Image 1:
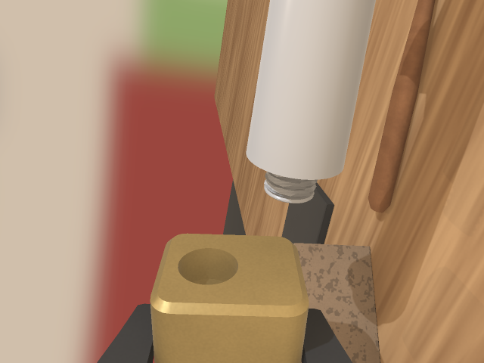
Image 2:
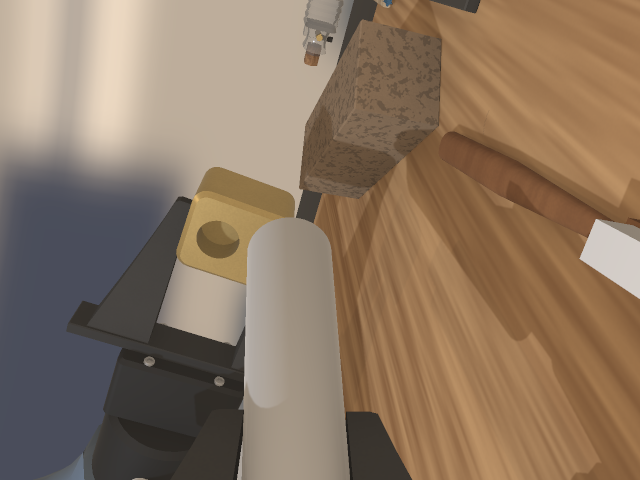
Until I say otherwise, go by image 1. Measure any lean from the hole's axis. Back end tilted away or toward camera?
toward
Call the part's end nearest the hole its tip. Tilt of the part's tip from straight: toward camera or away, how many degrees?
Away, 1.6°
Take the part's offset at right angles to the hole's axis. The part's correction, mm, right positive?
-22 mm
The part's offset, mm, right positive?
22 mm
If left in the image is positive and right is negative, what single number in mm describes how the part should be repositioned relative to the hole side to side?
+22 mm
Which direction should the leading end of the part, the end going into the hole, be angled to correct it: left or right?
right
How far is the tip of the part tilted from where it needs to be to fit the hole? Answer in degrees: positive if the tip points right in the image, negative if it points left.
-3.6°
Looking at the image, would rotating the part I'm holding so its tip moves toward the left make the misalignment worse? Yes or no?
Yes
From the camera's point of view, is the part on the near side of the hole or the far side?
The far side.
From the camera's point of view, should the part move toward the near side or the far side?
Toward the near side.
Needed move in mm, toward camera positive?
20 mm
